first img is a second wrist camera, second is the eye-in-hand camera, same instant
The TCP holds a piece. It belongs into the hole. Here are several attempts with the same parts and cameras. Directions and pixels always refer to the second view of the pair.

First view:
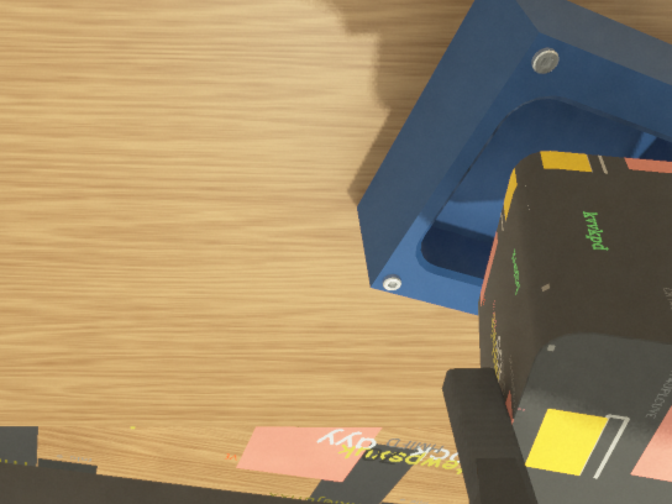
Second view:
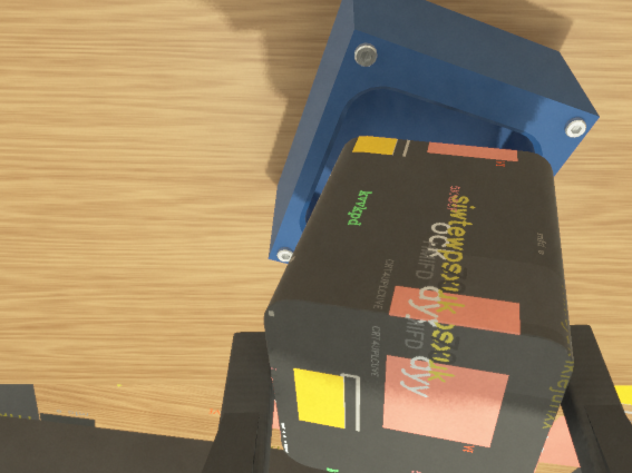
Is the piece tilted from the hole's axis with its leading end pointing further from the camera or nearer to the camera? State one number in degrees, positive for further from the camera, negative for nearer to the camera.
+8.2

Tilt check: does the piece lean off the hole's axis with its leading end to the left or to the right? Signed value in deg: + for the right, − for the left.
+11.9

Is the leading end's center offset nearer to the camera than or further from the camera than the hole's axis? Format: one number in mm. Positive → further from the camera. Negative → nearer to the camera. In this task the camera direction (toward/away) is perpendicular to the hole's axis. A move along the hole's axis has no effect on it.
-6.2

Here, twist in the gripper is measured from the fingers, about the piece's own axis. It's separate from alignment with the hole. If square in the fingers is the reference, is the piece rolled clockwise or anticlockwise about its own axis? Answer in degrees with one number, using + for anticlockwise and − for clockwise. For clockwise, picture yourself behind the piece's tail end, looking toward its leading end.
-0.7

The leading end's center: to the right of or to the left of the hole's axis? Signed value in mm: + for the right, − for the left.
+4.8

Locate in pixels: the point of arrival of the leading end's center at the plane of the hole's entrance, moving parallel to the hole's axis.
x=426, y=177

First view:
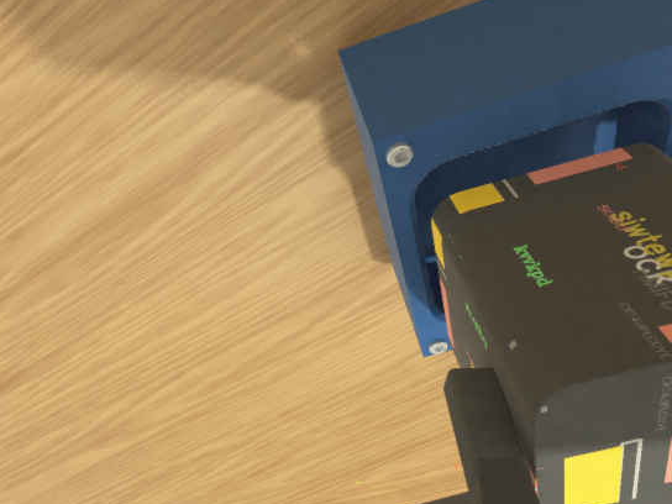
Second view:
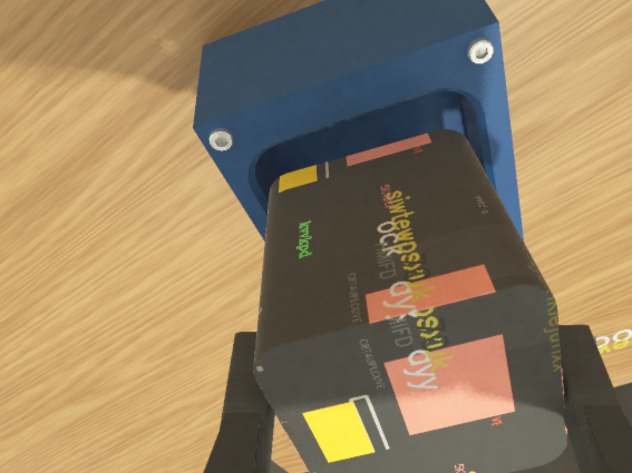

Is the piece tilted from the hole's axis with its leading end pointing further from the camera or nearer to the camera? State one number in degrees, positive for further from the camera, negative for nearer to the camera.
+11.2

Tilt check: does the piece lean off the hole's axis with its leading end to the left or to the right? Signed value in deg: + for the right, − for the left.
+0.4

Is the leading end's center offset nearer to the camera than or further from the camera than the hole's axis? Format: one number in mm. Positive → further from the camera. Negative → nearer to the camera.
+4.6

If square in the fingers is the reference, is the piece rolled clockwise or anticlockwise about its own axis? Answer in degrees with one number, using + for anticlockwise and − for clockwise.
+14.5

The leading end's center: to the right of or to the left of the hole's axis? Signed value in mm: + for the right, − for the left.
-1.4

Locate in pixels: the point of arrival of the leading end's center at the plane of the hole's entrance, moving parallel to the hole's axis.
x=381, y=217

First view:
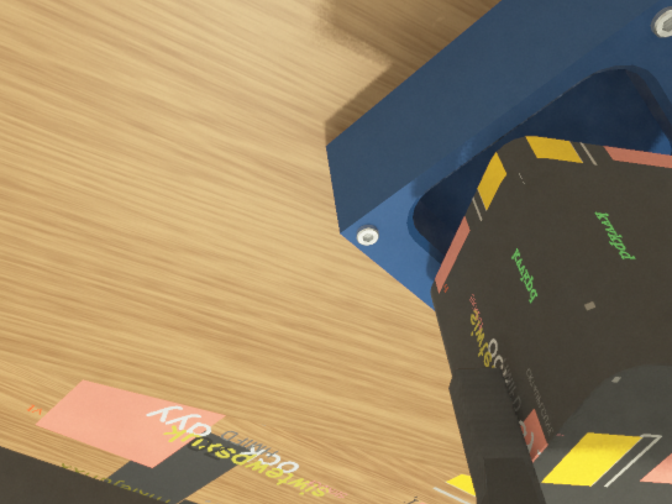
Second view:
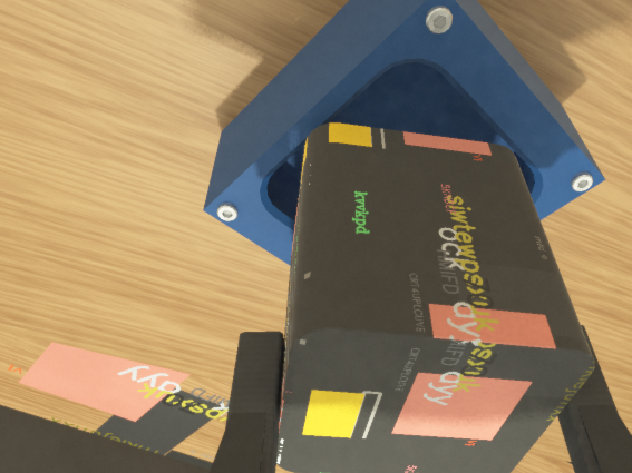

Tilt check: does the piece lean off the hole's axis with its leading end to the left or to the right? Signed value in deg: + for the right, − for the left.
+1.1

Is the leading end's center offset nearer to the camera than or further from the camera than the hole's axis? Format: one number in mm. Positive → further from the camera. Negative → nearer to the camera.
+1.7

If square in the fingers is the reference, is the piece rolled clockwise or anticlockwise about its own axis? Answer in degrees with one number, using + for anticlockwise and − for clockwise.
-10.2

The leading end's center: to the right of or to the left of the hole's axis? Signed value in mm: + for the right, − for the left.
-3.0

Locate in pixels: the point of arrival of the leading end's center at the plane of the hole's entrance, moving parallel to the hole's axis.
x=392, y=199

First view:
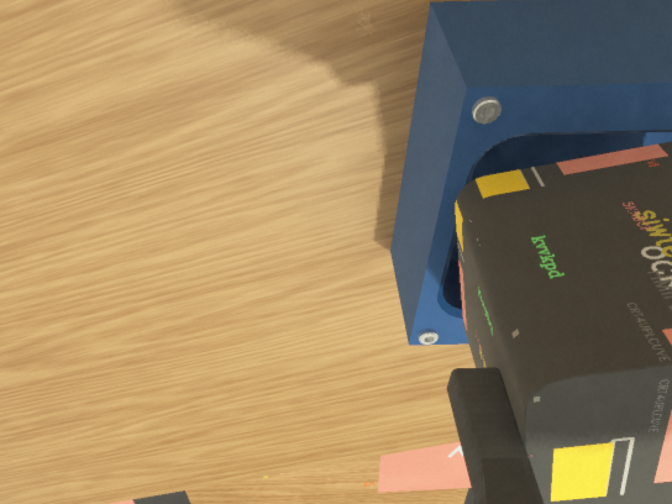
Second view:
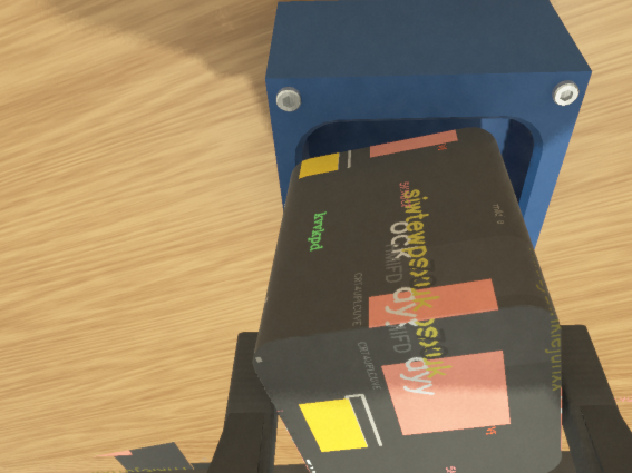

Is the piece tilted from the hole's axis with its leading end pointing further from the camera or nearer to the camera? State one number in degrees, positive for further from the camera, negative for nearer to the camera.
+7.5

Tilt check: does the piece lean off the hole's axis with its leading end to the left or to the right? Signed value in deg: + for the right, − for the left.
+1.4

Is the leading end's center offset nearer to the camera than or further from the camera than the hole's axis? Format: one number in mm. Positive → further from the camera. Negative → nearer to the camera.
+0.9

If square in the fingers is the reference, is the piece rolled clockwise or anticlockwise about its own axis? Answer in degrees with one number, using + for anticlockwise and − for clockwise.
+12.5

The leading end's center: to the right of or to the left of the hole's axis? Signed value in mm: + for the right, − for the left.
-3.1

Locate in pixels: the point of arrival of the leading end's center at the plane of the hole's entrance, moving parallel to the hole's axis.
x=403, y=217

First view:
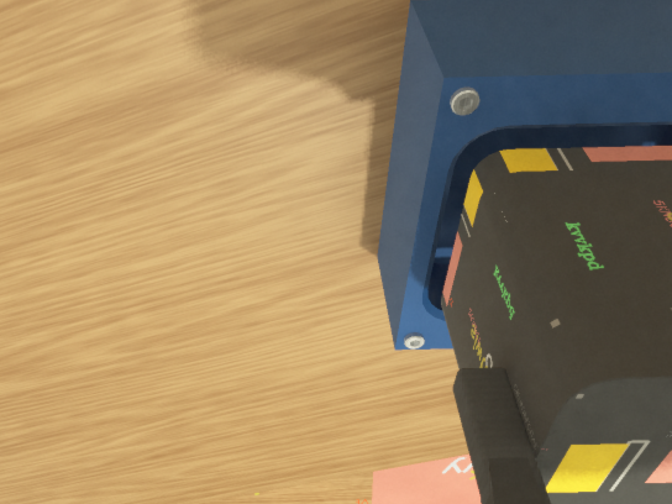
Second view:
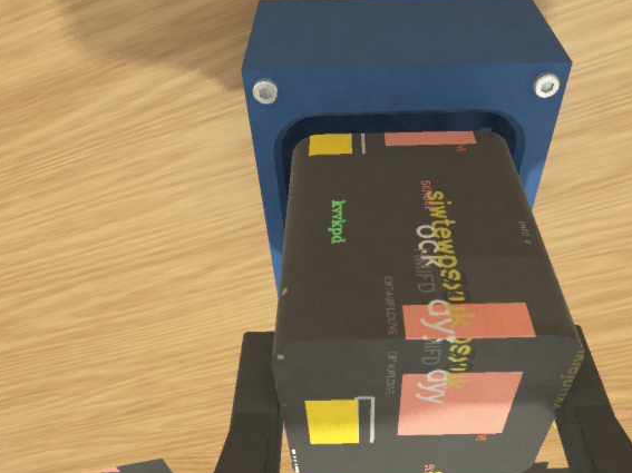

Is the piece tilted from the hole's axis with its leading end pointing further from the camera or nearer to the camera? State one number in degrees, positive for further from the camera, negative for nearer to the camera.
0.0

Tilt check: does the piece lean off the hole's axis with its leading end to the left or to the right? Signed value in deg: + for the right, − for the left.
0.0

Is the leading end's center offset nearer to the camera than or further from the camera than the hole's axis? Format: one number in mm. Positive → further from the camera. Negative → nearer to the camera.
0.0

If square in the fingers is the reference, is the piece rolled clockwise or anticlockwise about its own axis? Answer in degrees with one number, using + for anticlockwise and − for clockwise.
0.0

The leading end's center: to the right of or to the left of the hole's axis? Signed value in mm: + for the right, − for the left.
0.0

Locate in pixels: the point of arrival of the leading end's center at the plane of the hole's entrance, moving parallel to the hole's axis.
x=396, y=212

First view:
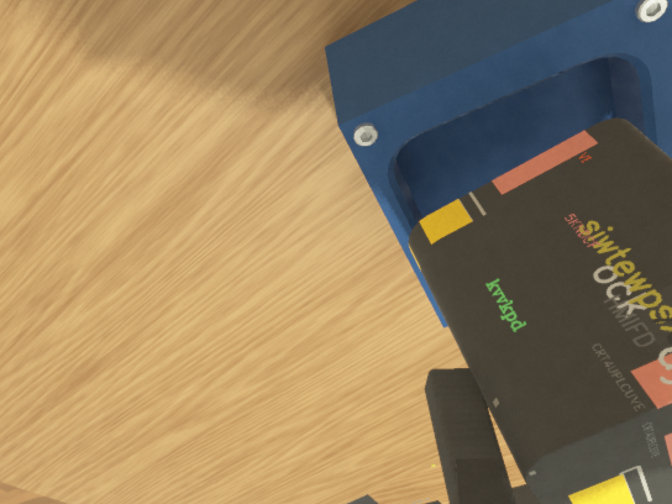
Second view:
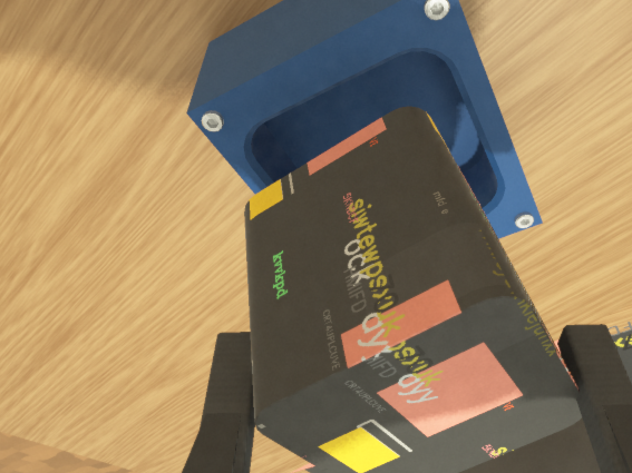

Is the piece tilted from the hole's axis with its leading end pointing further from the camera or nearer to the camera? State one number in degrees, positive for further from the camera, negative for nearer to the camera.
+1.8

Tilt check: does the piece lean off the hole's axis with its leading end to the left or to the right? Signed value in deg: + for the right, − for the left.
-8.2

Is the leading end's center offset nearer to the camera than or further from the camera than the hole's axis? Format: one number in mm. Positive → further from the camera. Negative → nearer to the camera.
+2.2

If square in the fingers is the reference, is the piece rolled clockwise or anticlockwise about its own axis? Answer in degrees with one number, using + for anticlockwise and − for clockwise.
+29.6

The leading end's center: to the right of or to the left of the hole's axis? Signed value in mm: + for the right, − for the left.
-3.3

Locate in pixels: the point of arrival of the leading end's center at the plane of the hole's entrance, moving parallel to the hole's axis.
x=369, y=179
